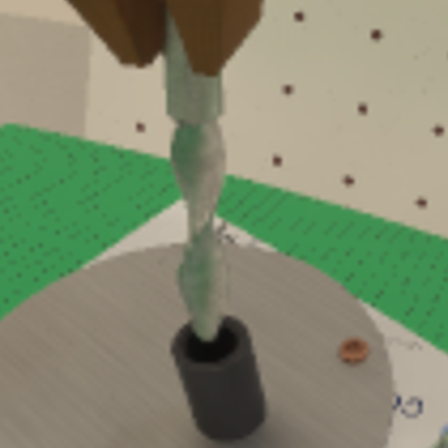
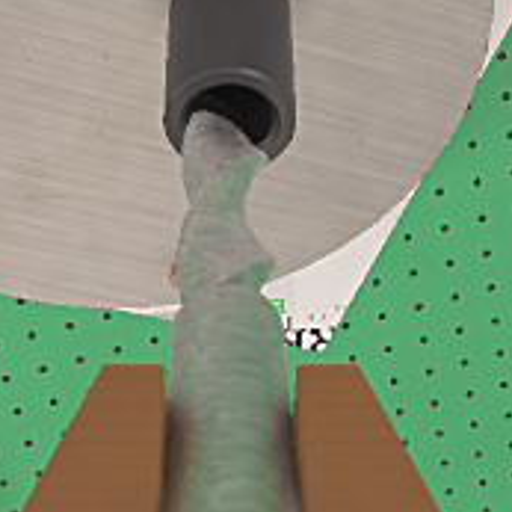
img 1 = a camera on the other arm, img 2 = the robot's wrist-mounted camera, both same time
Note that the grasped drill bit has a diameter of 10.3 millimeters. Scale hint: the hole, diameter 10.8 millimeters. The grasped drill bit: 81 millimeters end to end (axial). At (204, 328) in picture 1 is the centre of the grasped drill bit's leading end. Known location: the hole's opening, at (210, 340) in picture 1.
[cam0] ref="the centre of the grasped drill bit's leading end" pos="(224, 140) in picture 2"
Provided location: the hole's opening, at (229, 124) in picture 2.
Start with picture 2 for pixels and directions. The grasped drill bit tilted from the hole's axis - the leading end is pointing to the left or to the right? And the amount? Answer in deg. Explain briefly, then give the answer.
Leading end at (224, 140)
50 mm back along its center line: (228, 360)
If it were straight, that would be at (222, 481)
The difference has a component of 5.7 px to the right
At about 10.84 px/mm, that's 5.7 / 10.84 = 0.5 mm
Its rear end leans asin(0.5 / 50) = 1° that way, so its leading end points to the left
Answer: Left, 1°
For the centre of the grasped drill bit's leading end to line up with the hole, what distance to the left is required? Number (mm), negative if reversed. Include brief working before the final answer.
Leading end at (224, 140), hole at (229, 124)
Gap along the axis ≈ 3.3 mm
Pushed straight in, it lands at (224, 123)
Its miss has a component of 5.4 px to the left
Scale that way ≈ 8.11 px/mm
Offset = 5.4 / 8.11 = 0.7 mm
Answer: -0.7
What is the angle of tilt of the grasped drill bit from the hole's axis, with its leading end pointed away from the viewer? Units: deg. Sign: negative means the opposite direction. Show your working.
If it were straight, the grasped drill bit would be seen about 40° from end-on
It's seen about 22° from end-on
Its rear end leans 40 - 22 = 18° toward the viewer, so its leading end points away from the viewer
Answer: 18
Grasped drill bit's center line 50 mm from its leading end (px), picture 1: (194, 88)
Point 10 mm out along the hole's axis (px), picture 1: (199, 305)
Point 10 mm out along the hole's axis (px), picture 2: (229, 179)
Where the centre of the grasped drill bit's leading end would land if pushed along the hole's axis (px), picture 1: (207, 339)
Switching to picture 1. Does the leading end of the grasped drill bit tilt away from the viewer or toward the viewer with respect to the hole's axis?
Toward
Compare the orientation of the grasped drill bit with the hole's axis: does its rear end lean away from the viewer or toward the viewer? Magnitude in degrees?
Away, 13°
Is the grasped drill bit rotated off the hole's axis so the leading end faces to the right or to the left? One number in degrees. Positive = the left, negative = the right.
13
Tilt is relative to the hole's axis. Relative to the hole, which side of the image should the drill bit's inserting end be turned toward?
Right
